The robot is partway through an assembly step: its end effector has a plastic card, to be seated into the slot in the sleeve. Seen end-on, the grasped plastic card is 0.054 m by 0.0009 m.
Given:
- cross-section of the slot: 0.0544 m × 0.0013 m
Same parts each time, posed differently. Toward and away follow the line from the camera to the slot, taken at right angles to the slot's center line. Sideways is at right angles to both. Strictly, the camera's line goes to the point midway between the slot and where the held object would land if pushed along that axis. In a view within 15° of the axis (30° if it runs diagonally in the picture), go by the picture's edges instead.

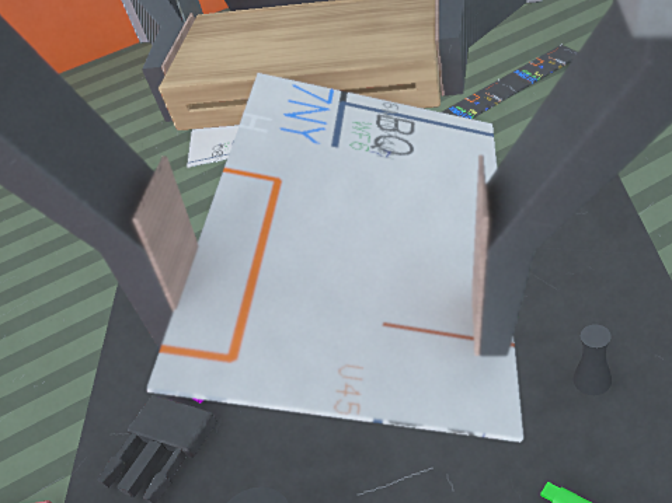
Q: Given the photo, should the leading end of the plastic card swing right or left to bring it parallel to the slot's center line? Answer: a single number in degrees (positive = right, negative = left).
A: 0
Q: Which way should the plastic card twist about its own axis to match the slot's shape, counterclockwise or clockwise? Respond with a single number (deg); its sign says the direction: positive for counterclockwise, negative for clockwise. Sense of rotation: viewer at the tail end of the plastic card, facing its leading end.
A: 19
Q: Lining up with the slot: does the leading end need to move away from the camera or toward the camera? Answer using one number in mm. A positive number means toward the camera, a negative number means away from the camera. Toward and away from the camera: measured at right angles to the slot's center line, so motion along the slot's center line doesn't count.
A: -6.7
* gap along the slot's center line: 4.5 mm

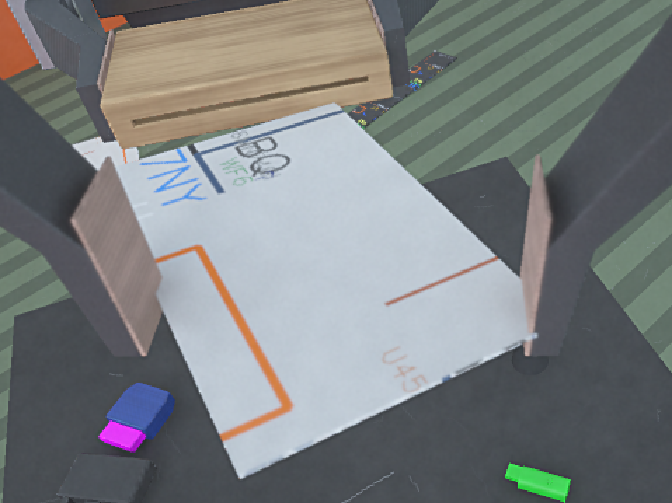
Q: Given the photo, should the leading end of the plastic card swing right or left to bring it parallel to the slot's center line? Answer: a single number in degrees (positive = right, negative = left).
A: 18
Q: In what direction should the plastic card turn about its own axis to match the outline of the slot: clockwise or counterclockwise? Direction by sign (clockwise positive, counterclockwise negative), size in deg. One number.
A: -4
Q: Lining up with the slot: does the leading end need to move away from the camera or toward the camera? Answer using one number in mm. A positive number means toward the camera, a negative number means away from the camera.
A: 3.7
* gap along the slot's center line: 9.3 mm

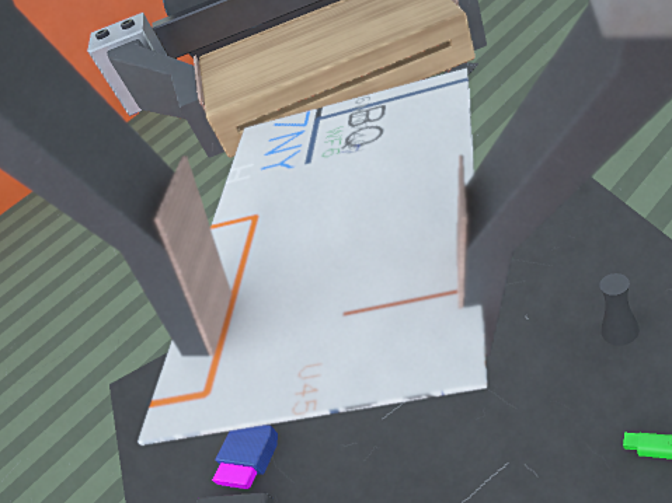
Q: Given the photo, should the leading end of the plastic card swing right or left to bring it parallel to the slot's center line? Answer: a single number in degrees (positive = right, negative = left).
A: -19
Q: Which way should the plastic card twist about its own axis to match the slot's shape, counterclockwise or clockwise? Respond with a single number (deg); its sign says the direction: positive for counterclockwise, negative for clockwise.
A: -2
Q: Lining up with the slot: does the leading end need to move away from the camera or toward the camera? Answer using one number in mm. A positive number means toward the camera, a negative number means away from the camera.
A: -0.2
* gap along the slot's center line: 8.6 mm

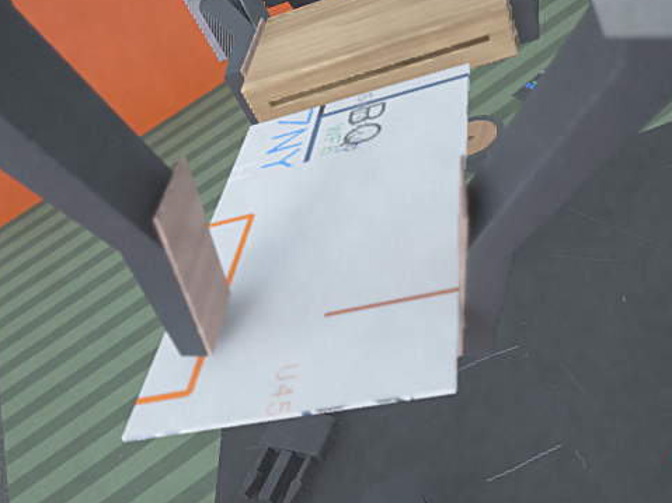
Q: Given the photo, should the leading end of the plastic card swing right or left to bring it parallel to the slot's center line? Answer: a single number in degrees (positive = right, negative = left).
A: -3
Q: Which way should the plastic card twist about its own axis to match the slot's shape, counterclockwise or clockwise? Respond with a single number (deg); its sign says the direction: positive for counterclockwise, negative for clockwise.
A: -1
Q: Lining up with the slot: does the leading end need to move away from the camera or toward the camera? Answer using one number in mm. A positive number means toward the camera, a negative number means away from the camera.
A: 2.4
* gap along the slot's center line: 8.0 mm

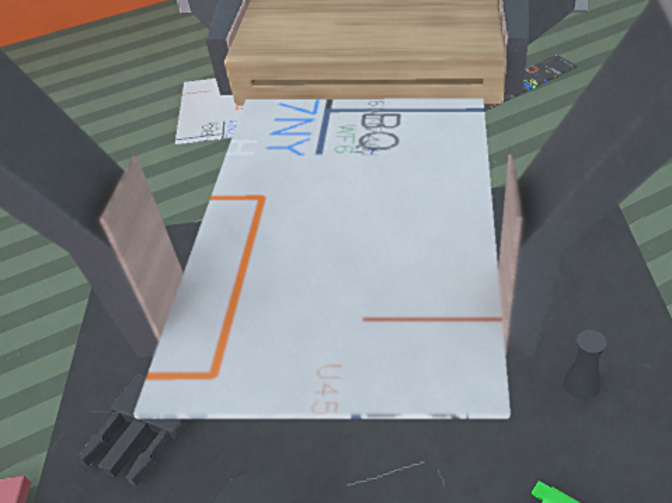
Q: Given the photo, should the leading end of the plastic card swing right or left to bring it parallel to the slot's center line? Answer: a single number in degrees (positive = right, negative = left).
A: 0
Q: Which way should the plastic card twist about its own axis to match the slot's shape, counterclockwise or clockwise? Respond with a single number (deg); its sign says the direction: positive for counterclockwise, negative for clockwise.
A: 0
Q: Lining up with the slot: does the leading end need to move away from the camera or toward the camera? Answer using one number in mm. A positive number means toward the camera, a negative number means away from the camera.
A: 0.0
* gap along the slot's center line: 7.8 mm

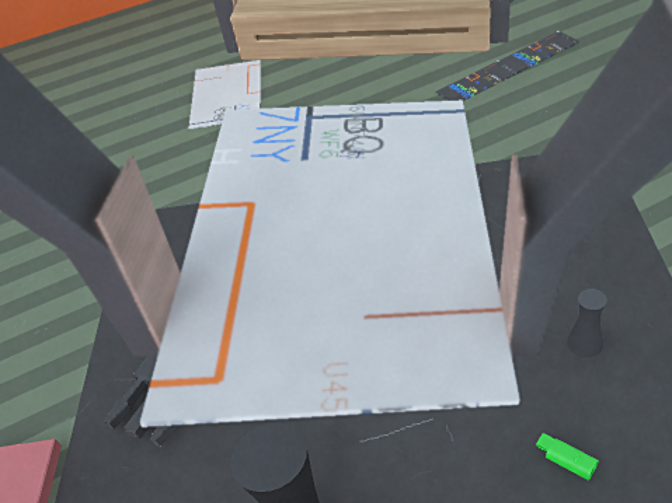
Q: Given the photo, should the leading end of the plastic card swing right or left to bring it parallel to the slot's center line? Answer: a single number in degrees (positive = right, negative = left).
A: 4
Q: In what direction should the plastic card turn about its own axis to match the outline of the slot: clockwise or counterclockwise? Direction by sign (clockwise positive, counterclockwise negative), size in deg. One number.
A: -2
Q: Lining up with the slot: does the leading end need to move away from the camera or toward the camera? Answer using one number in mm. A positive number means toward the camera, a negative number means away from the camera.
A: 3.3
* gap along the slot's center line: 28.9 mm

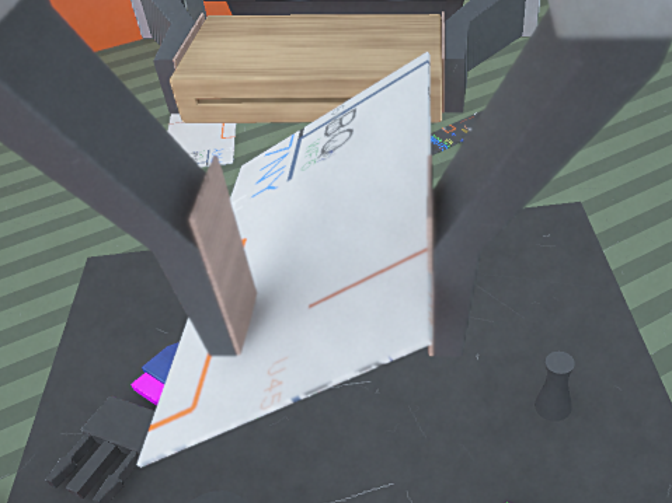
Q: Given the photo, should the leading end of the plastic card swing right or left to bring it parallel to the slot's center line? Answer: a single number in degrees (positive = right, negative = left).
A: 0
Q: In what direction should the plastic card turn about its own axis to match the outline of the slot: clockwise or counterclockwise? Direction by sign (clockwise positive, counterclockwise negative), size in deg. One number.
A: 31
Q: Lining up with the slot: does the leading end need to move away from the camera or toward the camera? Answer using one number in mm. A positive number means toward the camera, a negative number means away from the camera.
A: -3.7
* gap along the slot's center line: 9.1 mm
